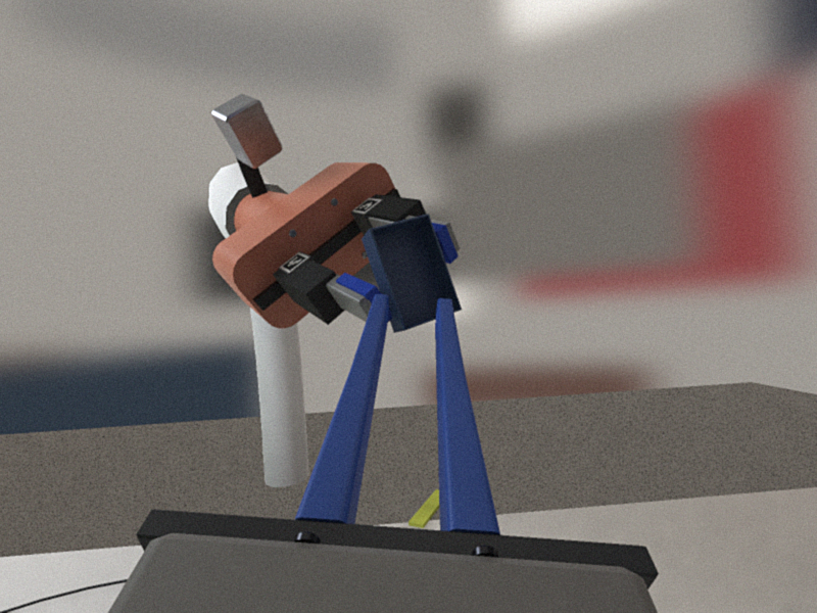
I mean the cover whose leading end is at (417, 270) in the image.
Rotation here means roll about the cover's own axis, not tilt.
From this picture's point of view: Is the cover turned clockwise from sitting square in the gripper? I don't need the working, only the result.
Yes
